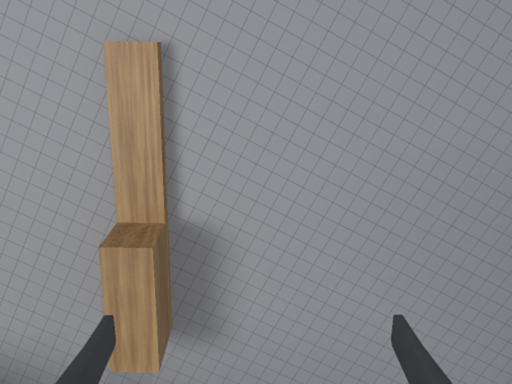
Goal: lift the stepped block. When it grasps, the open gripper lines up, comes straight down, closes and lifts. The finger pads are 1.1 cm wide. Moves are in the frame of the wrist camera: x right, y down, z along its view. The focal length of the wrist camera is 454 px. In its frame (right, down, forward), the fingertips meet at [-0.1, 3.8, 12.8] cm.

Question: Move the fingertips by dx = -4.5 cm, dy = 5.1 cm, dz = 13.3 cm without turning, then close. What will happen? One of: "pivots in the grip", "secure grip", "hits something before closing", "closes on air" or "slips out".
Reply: secure grip

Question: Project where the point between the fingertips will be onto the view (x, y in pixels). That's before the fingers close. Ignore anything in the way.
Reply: [175, 347]

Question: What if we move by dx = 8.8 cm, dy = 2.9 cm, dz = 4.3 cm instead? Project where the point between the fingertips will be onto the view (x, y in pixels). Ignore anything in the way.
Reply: [488, 372]

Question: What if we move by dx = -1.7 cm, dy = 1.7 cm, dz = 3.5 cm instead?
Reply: [207, 345]

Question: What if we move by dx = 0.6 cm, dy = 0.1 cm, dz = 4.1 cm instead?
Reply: [271, 297]
